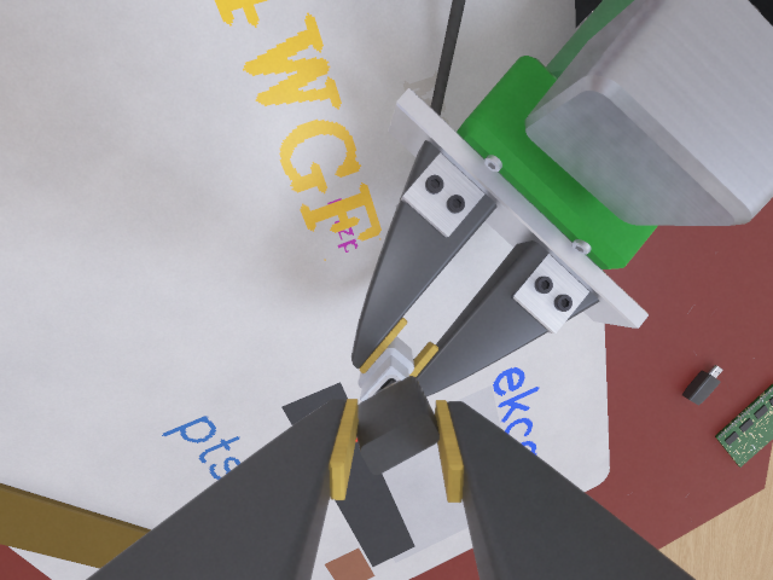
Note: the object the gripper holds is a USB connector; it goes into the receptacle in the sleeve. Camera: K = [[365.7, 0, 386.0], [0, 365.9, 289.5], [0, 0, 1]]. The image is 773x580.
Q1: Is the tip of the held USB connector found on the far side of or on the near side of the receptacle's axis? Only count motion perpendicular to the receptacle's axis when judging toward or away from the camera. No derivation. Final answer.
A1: near side
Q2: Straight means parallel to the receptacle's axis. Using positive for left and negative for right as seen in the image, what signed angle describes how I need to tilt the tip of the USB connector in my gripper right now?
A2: -5°
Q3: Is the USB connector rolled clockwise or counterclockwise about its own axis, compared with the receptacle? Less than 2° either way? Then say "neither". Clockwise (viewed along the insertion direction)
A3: clockwise
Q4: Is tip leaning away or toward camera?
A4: away
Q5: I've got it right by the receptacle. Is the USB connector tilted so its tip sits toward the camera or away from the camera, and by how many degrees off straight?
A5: Tip away from the camera, 8°
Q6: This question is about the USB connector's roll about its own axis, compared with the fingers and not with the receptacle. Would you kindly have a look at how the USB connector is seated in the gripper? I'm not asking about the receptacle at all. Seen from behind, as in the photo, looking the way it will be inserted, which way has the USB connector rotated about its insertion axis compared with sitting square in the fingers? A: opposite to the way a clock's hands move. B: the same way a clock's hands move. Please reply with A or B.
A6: A
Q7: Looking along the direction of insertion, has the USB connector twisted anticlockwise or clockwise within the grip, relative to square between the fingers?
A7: anticlockwise
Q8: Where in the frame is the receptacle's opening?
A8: (384, 391)
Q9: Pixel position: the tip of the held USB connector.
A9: (389, 390)
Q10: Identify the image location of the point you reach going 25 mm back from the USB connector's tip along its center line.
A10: (399, 437)
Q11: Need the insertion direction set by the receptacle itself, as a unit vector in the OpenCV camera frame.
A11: [0.03, -0.19, 0.98]
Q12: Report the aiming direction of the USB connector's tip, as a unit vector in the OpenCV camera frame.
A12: [-0.06, -0.06, 1.00]
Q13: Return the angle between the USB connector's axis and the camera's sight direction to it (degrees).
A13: 19°
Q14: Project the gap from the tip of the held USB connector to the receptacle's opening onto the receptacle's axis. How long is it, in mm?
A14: 6.0 mm
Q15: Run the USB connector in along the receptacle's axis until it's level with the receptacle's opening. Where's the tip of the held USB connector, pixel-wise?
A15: (389, 379)
